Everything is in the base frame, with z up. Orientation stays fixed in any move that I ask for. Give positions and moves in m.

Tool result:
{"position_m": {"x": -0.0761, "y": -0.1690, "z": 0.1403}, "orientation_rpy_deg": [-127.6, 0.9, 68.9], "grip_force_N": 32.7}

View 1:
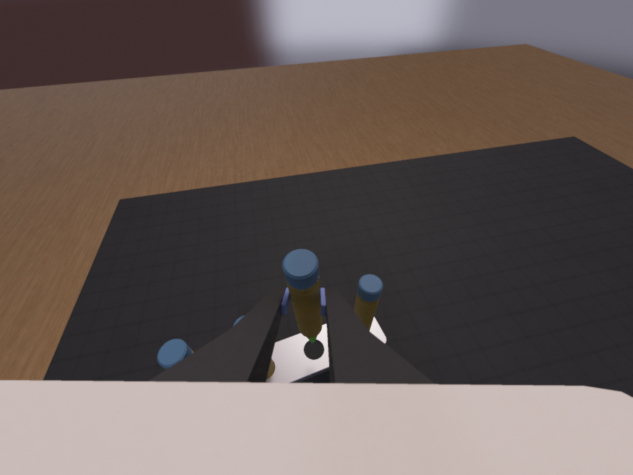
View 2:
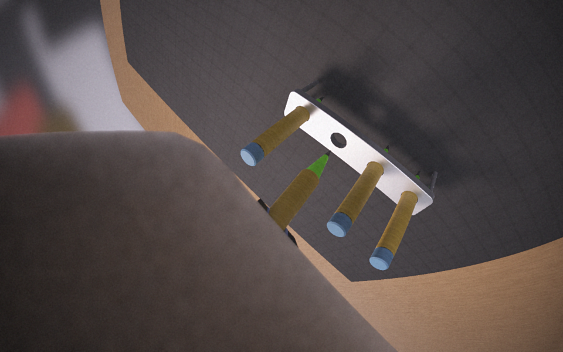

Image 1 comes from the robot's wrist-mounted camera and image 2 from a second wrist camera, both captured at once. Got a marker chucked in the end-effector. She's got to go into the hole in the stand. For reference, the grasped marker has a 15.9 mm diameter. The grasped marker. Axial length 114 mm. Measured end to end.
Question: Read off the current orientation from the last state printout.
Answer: [-127.6, 0.9, 68.9]
